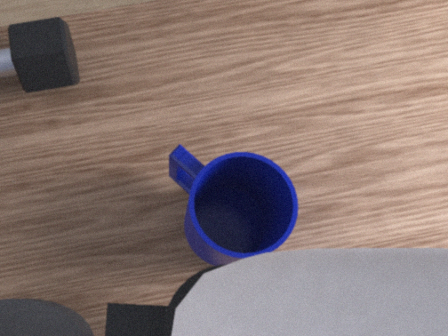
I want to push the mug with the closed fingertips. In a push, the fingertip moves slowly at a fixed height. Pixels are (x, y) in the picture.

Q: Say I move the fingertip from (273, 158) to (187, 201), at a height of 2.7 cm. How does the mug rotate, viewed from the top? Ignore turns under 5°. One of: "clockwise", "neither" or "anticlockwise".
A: anticlockwise

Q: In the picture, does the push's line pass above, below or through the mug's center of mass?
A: Above it

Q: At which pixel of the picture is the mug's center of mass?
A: (226, 212)

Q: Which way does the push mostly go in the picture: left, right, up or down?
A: left
